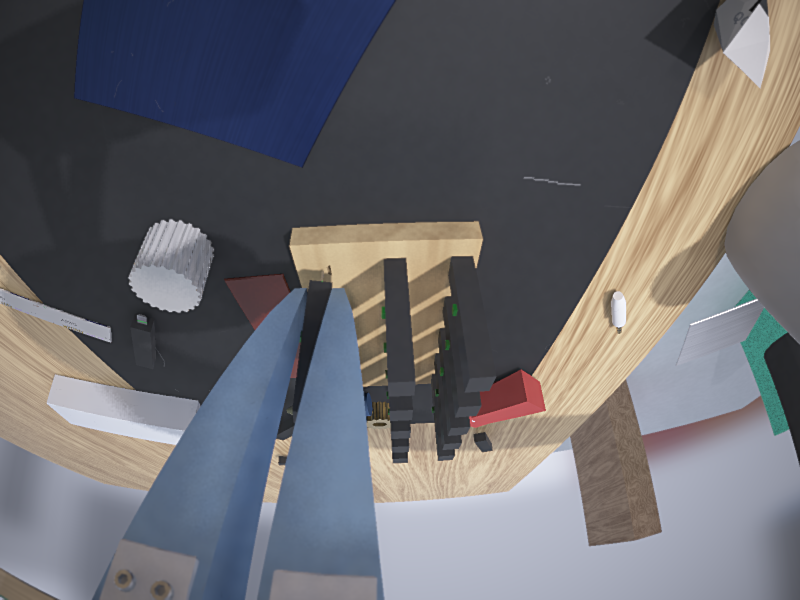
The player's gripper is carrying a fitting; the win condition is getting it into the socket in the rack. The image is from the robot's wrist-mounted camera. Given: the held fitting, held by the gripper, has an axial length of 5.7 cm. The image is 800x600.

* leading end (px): [322, 274]
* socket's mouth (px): [329, 270]
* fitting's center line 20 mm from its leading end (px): [317, 319]
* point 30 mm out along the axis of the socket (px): [324, 339]
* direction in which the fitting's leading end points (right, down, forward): [-0.01, -0.82, 0.58]
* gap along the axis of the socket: 1.2 mm
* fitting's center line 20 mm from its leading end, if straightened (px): [319, 319]
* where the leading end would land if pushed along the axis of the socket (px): [322, 272]
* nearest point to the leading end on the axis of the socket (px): [329, 272]
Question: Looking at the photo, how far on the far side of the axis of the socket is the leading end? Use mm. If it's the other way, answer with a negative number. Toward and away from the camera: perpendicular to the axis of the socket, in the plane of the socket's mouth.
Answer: 1.2
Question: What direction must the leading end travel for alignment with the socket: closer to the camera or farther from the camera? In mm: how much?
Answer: 1.2 mm closer
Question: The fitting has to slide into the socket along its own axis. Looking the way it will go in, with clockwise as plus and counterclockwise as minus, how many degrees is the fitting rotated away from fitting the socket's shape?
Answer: +10.9°
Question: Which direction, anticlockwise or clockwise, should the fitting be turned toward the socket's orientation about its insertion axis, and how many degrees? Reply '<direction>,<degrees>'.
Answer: anticlockwise,10.9
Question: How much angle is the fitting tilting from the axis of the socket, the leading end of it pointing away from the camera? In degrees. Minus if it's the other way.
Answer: -0.5
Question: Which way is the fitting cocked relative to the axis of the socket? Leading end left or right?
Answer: right
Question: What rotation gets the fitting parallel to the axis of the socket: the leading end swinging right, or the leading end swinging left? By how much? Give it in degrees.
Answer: 2.3° left
